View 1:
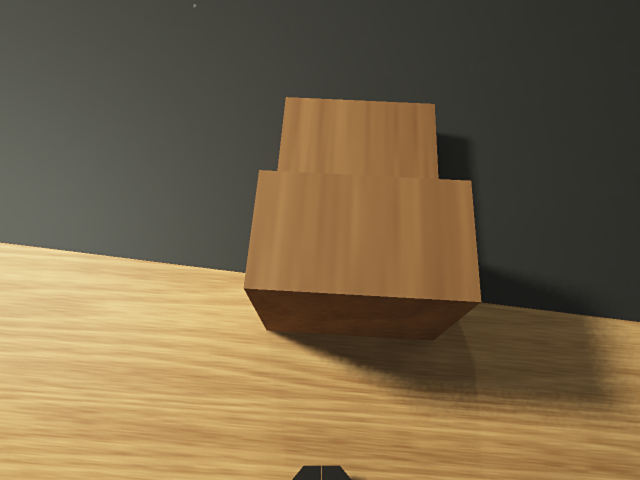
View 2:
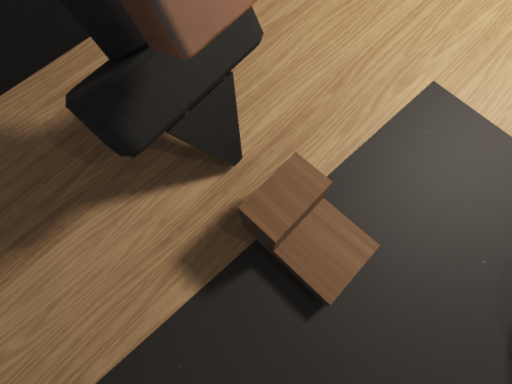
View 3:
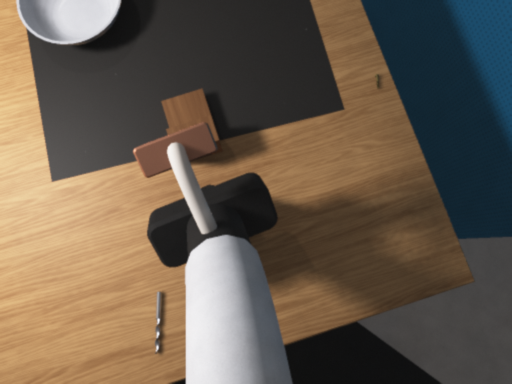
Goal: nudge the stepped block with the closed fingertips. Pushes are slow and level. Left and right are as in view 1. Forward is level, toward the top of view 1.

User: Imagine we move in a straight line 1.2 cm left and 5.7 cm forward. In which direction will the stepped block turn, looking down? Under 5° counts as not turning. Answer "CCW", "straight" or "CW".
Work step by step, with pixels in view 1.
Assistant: The push goes from [321, 473] to [285, 280].
In view 1, it goes mostly up.
The center of mass is at [356, 227]. Projected to the push's height, it's at [353, 243].
The push's line passes left of the center of mass.
Pushing up, left of the center of mass, turns it clockwise.
Answer: CW
